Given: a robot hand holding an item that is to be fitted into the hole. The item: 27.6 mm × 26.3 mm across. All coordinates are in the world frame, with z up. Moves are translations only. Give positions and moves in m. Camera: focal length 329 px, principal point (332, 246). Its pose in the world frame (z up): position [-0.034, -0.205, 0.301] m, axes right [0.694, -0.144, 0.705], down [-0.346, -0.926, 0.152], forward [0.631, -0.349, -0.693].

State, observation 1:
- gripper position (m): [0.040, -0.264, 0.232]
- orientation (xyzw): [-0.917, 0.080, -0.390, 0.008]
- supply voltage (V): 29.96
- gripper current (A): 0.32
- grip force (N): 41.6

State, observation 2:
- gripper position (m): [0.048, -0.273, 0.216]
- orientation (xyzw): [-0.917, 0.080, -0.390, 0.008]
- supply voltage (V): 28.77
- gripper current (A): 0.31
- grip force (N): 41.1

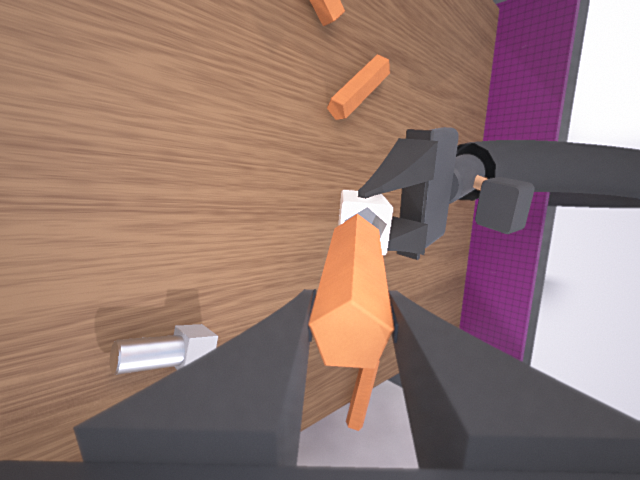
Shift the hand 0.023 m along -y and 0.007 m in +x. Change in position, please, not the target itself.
[0.007, -0.023, 0.000]

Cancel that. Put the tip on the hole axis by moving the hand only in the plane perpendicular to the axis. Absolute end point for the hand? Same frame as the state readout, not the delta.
[0.052, -0.274, 0.221]

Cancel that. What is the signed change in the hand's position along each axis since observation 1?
[0.008, -0.009, -0.016]
